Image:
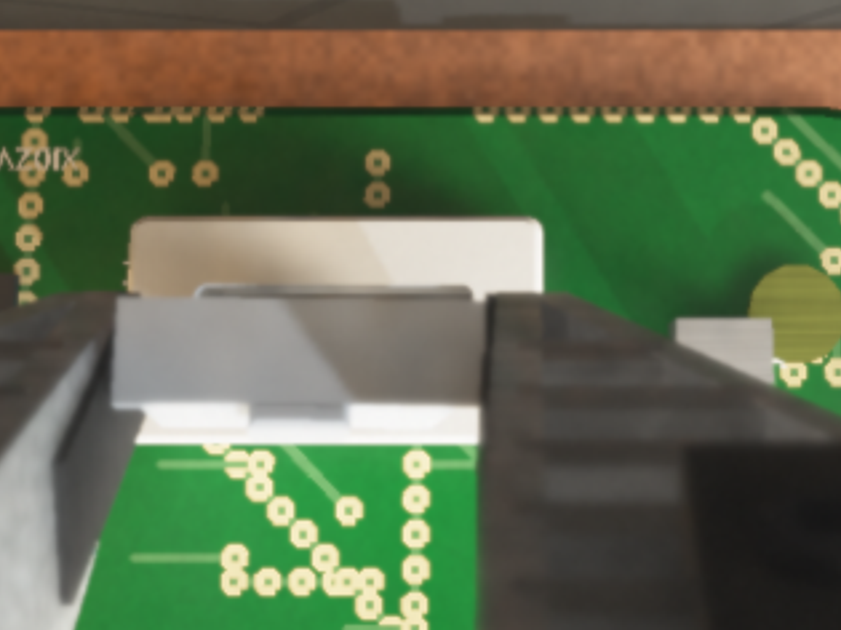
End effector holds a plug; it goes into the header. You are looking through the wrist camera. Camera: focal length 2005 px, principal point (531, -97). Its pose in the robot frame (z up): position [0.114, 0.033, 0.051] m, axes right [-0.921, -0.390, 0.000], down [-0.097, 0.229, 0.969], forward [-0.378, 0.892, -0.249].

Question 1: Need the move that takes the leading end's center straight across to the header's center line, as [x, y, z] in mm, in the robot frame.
[-1.9, -0.8, -3.9]
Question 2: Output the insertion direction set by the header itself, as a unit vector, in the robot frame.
[-0.39, 0.92, 0.00]
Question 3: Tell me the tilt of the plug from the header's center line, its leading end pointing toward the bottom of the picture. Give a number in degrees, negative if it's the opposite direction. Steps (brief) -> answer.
Leading end at (298, 388)
20 mm back along its center line: (300, 362)
If it were straight, that would be at (258, 383)
The difference has a component of 21.0 px toward the top of the picture
At about 18.34 px/mm, that's 21.0 / 18.34 = 1.1 mm
Its rear end leans asin(1.1 / 20) = 3° that way, so its leading end points toward the bottom of the picture
Final answer: 3
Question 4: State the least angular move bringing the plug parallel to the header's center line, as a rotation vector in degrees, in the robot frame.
[-3, -1, 7]
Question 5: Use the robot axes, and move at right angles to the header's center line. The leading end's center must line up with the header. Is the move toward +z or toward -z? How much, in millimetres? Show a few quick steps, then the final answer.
Move to the right ≈ 2.0 mm, along [-0.92, -0.39, 0.00]
Move toward the bottom of the picture ≈ -3.9 mm, along [0.00, 0.00, 1.00]
z: 2.0 × 0.0 + -3.9 × 1.0 = -3.9 mm
Final answer: -z, 3.9 mm
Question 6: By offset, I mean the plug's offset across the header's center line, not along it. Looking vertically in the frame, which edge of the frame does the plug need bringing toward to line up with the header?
The top edge
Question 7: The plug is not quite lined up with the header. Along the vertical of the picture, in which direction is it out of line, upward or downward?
Downward
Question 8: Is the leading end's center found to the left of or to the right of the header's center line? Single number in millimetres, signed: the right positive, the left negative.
-2.0
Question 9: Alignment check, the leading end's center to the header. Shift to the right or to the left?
Right
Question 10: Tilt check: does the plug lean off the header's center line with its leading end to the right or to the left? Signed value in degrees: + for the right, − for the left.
-7
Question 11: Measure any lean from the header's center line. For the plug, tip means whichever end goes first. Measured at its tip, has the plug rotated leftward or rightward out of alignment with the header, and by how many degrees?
Leftward, 7°
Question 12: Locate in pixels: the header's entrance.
(333, 327)
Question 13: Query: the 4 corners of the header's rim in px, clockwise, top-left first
(194, 284), (474, 284), (473, 372), (190, 372)
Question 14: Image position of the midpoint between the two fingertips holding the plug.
(314, 354)
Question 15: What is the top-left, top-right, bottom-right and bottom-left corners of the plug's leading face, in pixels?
(161, 348), (436, 350), (435, 428), (157, 427)
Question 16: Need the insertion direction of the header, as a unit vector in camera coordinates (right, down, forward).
[0.00, 0.25, 0.97]
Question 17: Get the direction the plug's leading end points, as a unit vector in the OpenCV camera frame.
[-0.12, 0.30, 0.95]
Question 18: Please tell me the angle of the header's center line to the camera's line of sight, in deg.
6°
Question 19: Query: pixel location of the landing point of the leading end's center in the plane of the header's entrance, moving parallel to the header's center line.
(300, 388)
